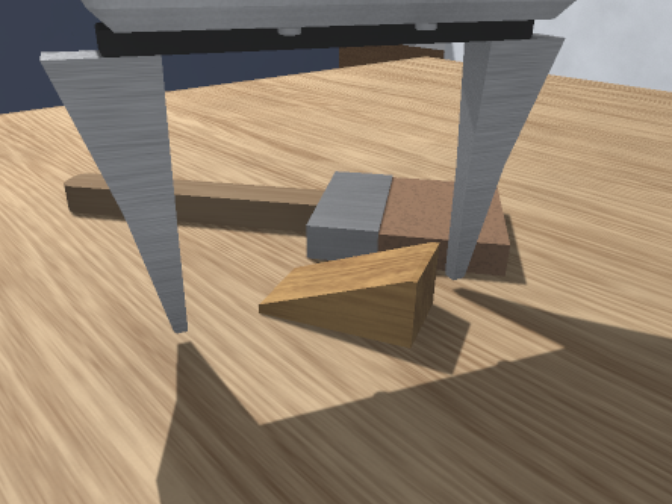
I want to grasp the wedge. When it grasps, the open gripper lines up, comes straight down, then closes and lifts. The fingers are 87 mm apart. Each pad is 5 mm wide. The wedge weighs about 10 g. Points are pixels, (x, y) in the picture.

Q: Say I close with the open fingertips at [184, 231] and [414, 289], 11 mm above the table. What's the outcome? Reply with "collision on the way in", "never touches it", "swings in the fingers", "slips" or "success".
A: collision on the way in
